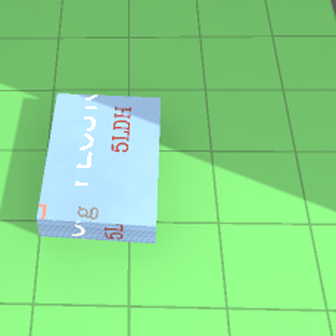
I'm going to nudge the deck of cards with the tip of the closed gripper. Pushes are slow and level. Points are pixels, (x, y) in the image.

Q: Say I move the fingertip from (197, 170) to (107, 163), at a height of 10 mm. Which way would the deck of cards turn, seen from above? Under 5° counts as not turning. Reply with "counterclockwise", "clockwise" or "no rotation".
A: no rotation
